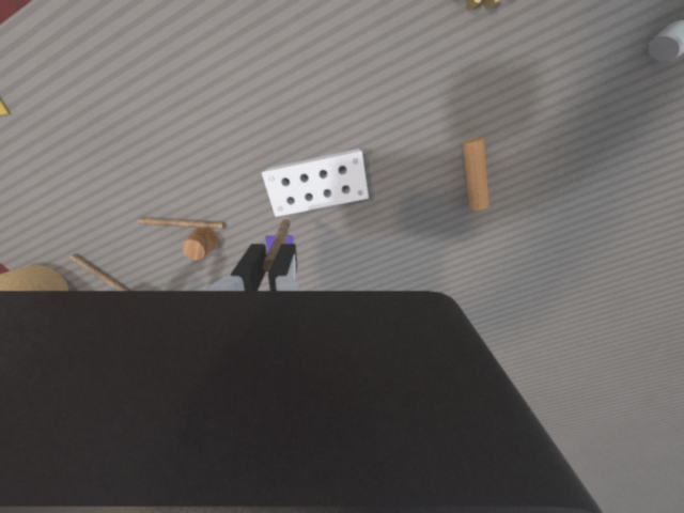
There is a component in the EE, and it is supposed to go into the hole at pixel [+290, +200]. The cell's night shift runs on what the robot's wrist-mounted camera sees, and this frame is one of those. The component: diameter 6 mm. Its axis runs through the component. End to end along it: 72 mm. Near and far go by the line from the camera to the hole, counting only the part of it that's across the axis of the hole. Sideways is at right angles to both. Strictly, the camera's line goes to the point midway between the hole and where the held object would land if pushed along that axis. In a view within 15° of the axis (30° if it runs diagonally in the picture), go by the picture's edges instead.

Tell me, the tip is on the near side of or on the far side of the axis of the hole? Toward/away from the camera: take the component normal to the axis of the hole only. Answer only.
far side
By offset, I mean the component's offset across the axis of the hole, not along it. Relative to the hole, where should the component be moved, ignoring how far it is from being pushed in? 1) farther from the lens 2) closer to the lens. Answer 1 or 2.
2
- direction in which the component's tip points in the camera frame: [-0.08, -0.35, 0.93]
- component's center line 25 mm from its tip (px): [281, 234]
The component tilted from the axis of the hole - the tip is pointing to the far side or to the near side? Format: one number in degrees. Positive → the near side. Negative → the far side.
-7.3
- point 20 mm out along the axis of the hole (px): [286, 208]
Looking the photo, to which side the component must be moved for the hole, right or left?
Left
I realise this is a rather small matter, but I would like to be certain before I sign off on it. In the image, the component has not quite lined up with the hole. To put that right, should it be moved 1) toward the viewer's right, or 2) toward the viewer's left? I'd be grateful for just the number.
2
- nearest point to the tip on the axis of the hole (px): [283, 214]
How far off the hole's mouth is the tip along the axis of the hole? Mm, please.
Hard to tell at this size: roughly 26 to 48 mm. A closer look would settle it.
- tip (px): [285, 223]
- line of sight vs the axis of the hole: 17.1°
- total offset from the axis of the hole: 6.1 mm
